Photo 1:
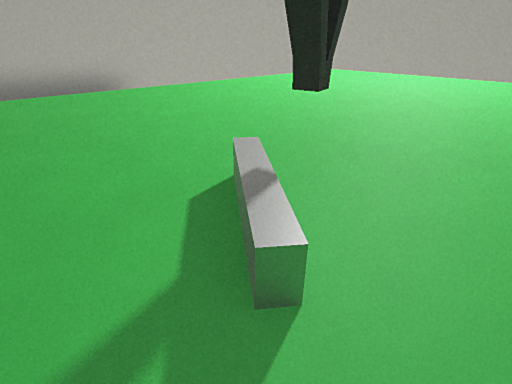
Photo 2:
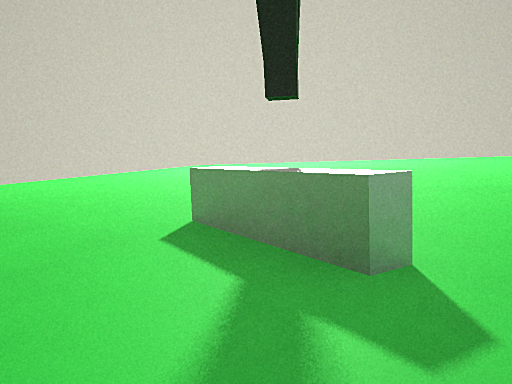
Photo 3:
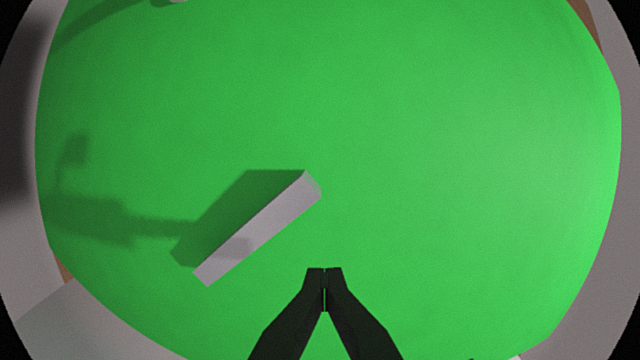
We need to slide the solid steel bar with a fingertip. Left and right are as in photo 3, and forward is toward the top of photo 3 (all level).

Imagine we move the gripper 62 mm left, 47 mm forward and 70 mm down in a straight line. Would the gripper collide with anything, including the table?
Yes.
